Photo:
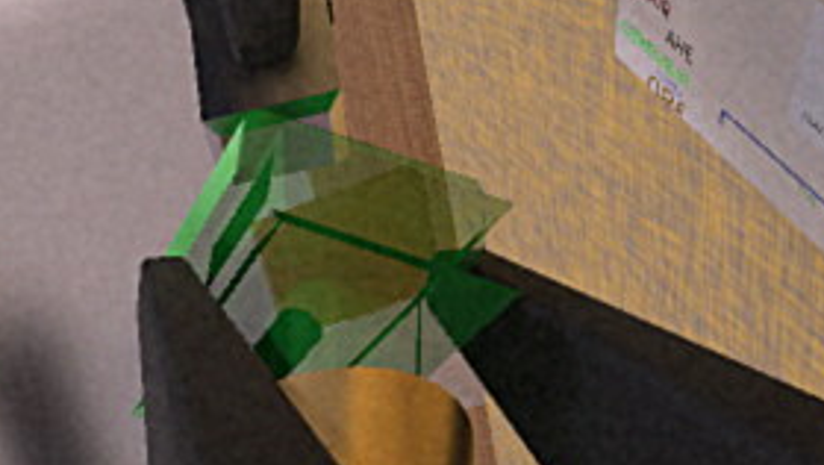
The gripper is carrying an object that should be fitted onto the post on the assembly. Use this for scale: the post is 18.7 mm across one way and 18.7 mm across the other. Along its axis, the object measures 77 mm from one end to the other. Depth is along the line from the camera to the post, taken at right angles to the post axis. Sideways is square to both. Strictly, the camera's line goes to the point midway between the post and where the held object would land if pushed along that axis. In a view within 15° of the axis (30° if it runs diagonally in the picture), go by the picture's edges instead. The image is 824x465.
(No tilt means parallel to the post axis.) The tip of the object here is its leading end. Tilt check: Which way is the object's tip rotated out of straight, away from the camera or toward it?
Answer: The tip is rotated 21° away from the camera.
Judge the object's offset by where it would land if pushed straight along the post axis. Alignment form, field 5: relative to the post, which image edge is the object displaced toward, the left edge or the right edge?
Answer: Right edge
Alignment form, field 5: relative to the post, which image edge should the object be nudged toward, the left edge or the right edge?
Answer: Left edge
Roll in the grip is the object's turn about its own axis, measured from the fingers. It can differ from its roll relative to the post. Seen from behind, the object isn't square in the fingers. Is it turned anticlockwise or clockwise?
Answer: clockwise
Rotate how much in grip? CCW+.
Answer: +13°
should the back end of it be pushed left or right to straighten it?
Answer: right
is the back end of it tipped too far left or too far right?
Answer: left
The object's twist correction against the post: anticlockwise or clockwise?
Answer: The twist correction is anticlockwise.
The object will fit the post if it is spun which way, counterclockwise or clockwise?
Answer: counterclockwise
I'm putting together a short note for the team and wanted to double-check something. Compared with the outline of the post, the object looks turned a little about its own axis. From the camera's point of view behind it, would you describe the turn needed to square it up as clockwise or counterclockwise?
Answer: Counterclockwise
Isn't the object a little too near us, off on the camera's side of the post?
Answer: Yes
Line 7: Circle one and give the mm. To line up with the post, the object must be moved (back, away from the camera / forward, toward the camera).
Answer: Back, away from the camera, 7 mm
